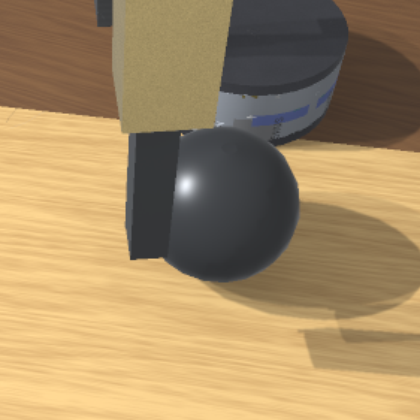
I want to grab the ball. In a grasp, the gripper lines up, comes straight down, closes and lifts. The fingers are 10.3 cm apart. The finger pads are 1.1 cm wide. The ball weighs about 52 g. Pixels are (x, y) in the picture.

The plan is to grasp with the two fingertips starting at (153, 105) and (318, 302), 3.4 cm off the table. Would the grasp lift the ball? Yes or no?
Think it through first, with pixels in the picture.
Way in: clear.
The fingers overlap it by 2.1 cm from their tips.
Width at the pads: 5.2 cm
Once gripped, the pads press on it about 10° from head-on.
Weight: about 52 g
Center of mass: (219, 204), 0.1 cm horizontally from the middle of where it's gripped
The pads can hold that.
Answer: Yes
